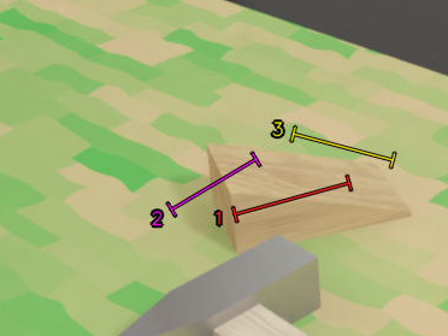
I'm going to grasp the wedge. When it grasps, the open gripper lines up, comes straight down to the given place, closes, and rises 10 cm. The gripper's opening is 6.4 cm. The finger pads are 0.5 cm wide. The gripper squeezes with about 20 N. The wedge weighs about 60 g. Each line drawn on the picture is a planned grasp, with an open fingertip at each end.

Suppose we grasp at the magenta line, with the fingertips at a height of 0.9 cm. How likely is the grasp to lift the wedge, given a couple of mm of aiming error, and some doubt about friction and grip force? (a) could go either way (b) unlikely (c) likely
b
